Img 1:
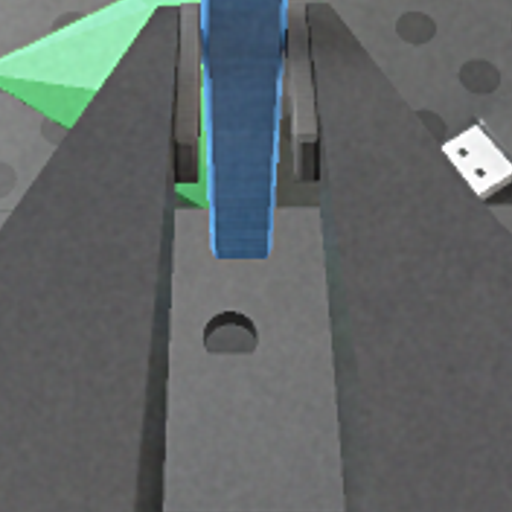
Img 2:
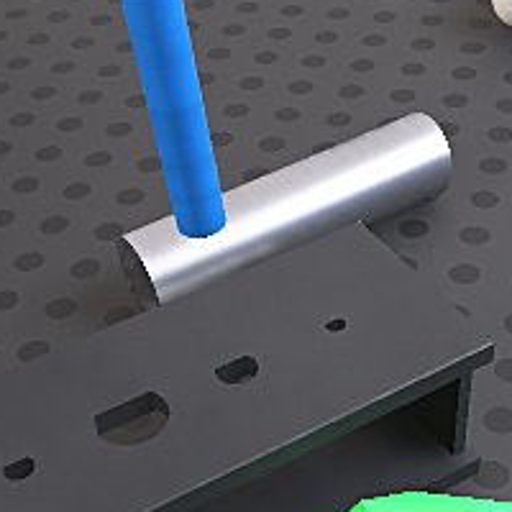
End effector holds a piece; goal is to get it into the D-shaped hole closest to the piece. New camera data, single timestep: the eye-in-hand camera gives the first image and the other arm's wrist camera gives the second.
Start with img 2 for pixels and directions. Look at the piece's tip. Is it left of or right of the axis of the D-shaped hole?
left
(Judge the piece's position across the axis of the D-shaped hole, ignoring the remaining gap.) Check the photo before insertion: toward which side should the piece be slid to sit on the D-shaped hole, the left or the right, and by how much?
The right, 1.9 mm
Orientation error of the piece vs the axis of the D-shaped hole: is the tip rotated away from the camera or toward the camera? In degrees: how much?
toward, 4.9°
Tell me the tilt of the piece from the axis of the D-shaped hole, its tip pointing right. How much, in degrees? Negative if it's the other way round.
+2.7
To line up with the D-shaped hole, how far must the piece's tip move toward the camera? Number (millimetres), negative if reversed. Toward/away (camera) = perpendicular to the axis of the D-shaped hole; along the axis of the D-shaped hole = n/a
-0.6
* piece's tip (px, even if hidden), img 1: (241, 242)
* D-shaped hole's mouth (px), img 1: (230, 337)
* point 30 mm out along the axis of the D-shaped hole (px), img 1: (226, 252)
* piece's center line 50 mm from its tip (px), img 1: (243, 72)
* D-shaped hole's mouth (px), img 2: (236, 369)
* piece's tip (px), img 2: (202, 226)
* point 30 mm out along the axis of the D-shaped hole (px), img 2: (216, 238)
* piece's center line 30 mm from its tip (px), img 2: (160, 39)
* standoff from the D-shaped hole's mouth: 33.1 mm
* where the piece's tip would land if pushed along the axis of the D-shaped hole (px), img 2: (227, 372)
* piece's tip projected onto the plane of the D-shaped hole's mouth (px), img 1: (243, 338)
